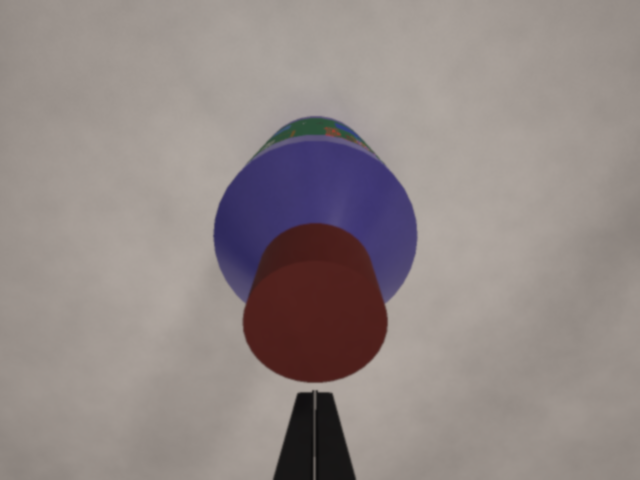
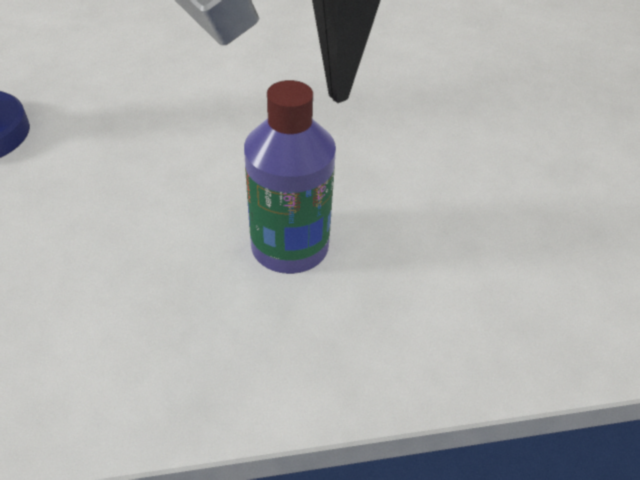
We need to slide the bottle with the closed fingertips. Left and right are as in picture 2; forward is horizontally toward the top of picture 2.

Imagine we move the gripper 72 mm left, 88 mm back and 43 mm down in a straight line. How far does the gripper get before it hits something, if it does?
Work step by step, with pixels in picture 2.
Path of the gripper's tip: (338, 99) to (216, 242)
Height above the table: 117 mm to 74 mm
After 16 mm, a finger hits the bottle at (308, 85).
Answer: About 16 mm
